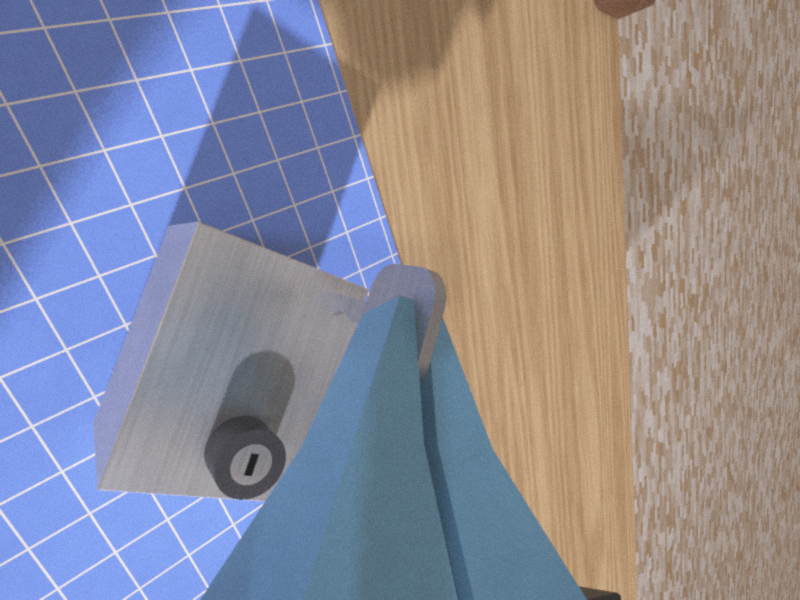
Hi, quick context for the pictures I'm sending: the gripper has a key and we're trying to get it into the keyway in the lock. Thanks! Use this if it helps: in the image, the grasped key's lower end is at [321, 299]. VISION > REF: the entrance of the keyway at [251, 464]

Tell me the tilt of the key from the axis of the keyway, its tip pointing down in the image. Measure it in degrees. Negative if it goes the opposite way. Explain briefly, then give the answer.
Tip at [321, 299]
50 mm back along its center line: [408, 328]
If it were straight, that would be at [415, 324]
The difference has a component of 3.5 px down in the image
At about 4.47 px/mm, that's 3.5 / 4.47 = 0.8 mm
Its rear end leans asin(0.8 / 50) = 1° that way, so its tip points up in the image
Final answer: -1

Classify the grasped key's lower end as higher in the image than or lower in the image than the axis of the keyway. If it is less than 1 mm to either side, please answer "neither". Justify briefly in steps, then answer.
Tip at [321, 299], keyway at [251, 464]
Gap along the axis ≈ 0.2 mm
Pushed straight in, it lands at [320, 299]
Its miss has a component of 152.0 px up in the image
Scale that way ≈ 3.2 px/mm
Offset = 152.0 / 3.2 = 47.5 mm
Final answer: Higher

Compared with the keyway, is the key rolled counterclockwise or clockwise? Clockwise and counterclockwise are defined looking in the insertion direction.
Counterclockwise

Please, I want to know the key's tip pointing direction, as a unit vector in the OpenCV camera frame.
[-0.53, -0.13, 0.84]

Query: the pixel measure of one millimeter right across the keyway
3.5

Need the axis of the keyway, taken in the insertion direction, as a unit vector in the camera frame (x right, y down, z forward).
[-0.56, -0.11, 0.82]
